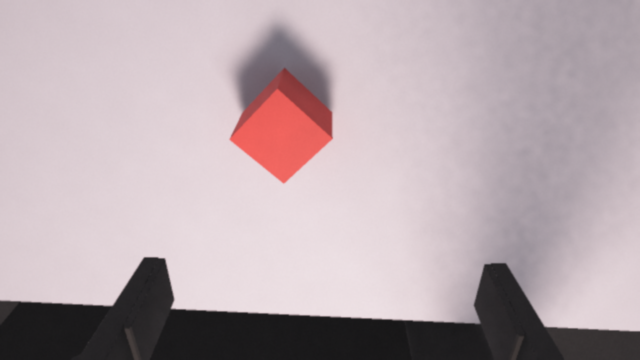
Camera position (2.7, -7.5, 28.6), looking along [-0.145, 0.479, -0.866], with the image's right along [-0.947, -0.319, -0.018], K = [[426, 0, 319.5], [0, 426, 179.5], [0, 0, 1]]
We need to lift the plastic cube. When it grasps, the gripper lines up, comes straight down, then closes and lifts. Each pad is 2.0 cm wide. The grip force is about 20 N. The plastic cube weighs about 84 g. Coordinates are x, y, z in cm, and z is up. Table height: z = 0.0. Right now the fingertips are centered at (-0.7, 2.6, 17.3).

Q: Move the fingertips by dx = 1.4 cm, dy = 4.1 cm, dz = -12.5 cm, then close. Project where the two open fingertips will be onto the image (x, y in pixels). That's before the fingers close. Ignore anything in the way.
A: (201, 183) and (369, 185)

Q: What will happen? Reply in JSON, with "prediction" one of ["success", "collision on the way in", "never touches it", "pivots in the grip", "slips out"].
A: {"prediction": "never touches it"}

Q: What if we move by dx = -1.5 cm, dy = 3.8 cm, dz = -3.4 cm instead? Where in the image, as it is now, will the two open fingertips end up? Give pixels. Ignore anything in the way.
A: (213, 293) and (444, 297)

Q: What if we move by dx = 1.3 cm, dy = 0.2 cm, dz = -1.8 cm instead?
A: (150, 242) and (430, 247)

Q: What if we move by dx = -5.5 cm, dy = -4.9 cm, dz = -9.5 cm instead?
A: (351, 108) and (565, 111)
